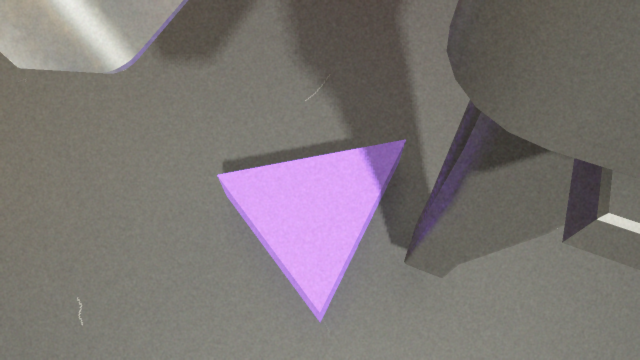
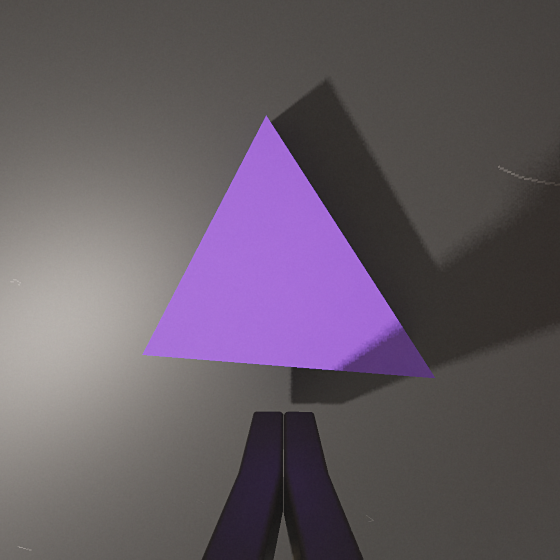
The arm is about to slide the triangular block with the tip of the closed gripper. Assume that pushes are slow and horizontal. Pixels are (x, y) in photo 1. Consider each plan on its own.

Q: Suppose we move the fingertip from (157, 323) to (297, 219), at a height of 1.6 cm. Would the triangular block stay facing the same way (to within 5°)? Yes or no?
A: Yes

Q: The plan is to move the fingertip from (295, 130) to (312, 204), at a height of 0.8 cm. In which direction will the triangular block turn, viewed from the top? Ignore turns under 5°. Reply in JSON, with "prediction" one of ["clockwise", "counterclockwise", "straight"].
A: {"prediction": "straight"}

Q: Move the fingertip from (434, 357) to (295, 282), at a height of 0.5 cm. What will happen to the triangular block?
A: It slides, and turns clockwise by about 30° (seen from above).

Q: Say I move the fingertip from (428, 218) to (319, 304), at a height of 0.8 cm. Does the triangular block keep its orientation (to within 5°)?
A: No.

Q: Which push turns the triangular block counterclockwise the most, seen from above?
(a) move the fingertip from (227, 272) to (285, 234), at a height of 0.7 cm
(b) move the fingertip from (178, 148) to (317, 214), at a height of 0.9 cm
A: (b)
